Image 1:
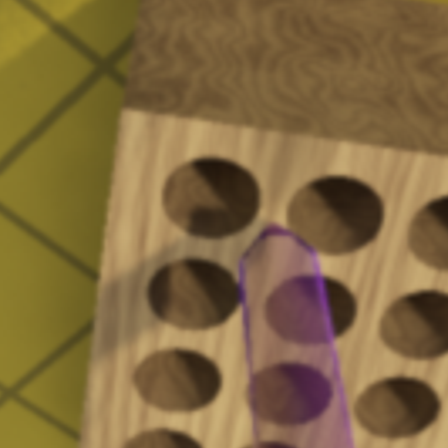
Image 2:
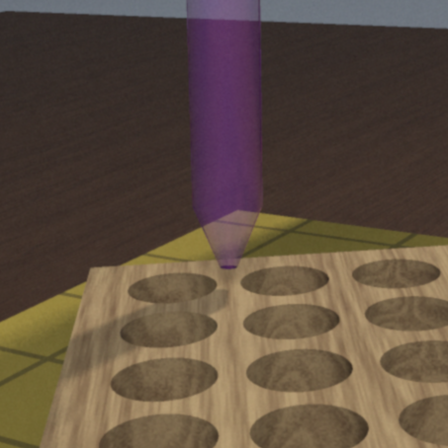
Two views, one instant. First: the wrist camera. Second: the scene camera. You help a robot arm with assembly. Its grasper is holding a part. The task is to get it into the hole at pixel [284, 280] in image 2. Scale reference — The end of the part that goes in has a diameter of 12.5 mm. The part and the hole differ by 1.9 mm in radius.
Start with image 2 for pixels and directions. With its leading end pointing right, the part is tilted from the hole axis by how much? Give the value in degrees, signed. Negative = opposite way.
-3

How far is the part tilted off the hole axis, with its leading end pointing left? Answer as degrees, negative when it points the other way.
+3

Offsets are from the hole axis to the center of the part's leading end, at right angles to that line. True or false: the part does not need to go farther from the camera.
False

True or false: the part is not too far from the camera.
True

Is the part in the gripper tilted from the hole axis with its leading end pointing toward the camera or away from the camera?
Toward

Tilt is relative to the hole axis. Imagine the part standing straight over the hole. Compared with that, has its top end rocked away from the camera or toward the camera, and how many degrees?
Away from the camera, 5 degrees.

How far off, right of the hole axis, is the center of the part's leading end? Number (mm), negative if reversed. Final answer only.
-10.1
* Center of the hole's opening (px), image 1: (335, 216)
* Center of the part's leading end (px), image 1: (273, 230)
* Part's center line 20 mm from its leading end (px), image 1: (283, 302)
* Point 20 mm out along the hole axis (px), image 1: (342, 293)
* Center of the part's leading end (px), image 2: (228, 267)
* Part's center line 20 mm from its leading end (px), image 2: (226, 156)
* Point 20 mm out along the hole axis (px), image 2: (279, 174)
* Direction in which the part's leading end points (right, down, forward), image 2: [0.00, 0.95, 0.30]
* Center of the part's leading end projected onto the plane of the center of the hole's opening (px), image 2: (230, 287)
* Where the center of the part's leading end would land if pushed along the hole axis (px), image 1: (273, 216)
